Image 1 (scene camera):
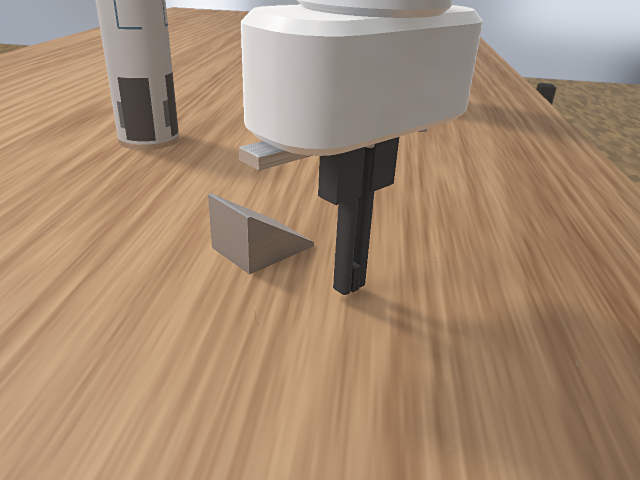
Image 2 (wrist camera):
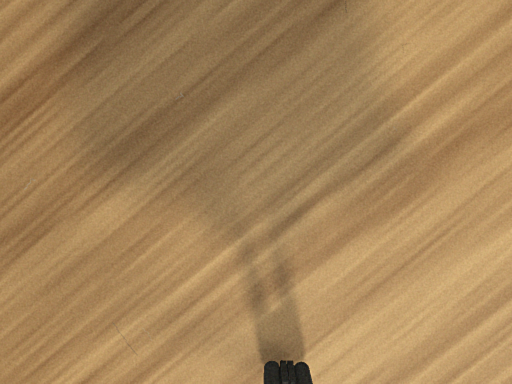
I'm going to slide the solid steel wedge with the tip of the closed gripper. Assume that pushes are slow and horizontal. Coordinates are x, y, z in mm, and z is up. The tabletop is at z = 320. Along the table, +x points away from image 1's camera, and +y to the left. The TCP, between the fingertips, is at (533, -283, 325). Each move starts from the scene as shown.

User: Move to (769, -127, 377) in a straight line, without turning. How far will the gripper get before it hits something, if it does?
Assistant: About 46 mm

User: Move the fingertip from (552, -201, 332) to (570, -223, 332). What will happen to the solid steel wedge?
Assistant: It slides along with almost no turn.

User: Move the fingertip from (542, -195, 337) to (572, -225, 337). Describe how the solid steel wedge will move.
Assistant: It slides along with almost no turn.

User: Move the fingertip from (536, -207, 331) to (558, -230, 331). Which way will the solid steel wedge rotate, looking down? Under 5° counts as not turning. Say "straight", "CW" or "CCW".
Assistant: CCW

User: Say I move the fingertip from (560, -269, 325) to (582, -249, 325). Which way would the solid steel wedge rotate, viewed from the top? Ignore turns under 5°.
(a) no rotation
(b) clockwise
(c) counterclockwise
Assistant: c

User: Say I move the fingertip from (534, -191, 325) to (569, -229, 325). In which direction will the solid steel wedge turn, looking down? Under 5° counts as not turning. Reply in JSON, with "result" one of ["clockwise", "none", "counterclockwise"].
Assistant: {"result": "counterclockwise"}

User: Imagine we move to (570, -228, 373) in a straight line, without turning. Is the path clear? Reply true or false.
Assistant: true

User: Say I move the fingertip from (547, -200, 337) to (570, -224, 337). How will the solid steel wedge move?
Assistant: It slides along with almost no turn.

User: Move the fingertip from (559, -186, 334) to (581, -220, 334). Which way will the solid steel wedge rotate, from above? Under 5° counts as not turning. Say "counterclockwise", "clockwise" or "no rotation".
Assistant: clockwise

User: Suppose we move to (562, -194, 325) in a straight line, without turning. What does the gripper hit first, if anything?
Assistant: The solid steel wedge

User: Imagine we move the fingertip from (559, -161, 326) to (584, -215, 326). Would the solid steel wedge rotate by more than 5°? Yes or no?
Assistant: Yes

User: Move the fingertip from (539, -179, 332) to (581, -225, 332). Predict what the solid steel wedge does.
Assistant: It slides, and turns clockwise by about 25° (seen from above).

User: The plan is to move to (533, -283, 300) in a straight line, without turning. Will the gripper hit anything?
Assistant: Yes

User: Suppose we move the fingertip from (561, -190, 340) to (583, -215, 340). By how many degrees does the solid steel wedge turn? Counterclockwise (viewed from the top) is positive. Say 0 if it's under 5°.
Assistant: -35

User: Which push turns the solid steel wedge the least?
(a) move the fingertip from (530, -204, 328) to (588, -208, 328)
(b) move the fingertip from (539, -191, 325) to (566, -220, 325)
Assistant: (b)

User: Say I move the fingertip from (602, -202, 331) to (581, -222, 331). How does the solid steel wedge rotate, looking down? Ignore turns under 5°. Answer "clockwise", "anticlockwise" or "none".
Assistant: none

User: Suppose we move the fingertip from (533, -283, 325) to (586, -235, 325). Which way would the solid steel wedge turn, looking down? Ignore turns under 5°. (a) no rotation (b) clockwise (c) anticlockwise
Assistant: c
